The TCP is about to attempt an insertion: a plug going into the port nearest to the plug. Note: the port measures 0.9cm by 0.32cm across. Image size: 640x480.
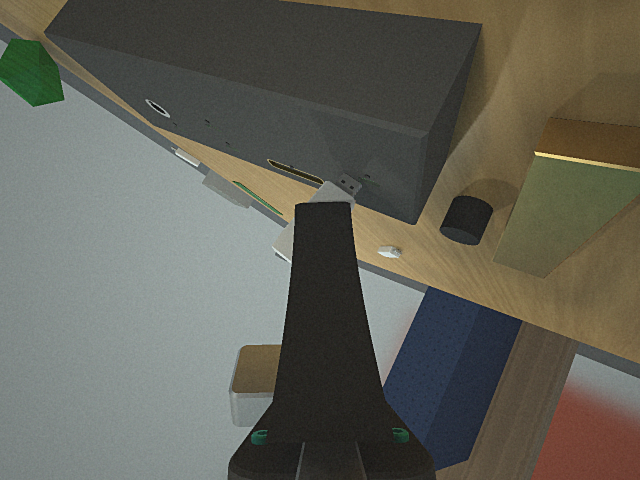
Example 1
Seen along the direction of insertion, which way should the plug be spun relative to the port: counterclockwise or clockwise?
It should be spun counterclockwise.
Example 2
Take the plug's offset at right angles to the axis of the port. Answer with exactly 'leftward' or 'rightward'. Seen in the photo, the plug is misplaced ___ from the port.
leftward
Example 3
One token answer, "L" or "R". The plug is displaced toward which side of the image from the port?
L
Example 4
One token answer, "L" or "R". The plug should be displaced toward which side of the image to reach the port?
R
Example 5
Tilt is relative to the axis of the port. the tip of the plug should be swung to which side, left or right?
left
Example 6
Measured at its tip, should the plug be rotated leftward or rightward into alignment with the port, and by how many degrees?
Leftward, 11°
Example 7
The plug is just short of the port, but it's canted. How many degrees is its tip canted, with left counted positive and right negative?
-11°
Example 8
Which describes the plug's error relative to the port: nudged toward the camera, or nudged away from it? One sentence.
It's nudged away from the camera.
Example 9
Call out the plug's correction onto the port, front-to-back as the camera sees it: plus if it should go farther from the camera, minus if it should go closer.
-2 mm
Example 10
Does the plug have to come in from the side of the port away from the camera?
Yes
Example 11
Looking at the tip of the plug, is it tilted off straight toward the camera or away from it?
Away
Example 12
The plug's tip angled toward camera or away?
away
